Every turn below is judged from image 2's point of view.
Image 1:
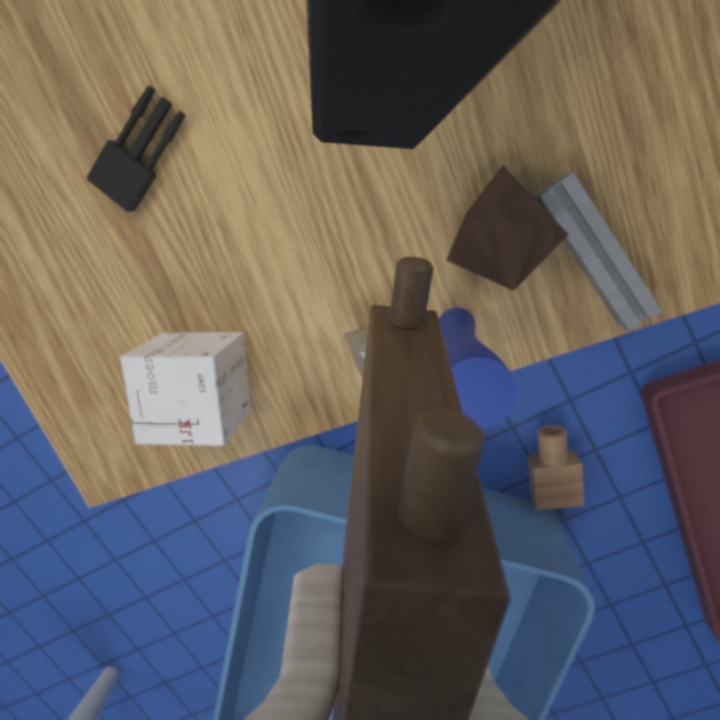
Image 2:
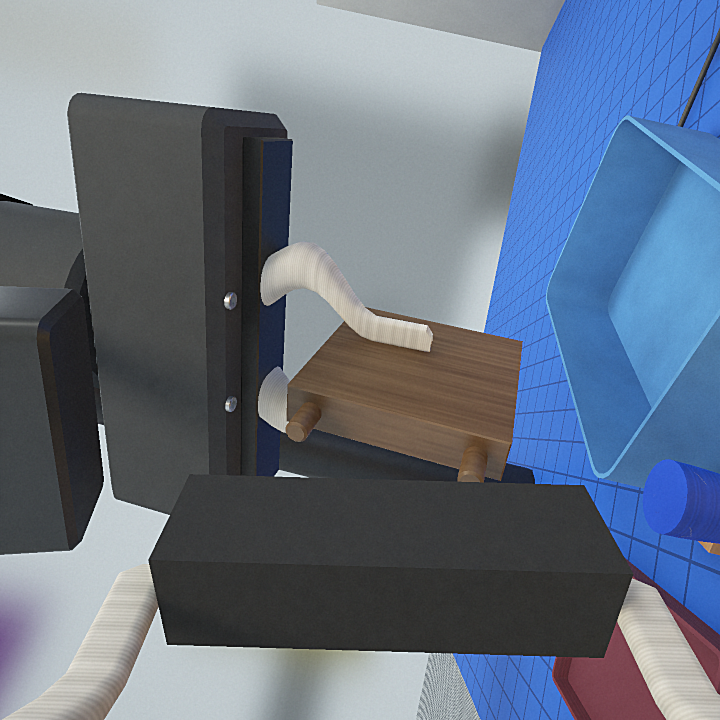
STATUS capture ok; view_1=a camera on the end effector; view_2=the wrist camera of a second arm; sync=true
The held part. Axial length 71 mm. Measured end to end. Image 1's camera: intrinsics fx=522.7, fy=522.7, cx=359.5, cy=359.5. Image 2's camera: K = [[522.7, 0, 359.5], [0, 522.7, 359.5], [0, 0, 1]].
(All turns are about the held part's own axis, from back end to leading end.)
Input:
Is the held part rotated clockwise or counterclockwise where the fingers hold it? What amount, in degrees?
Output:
clockwise, 1 degree
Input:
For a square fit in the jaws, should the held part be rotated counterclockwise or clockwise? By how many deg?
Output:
counterclockwise, 1 degree
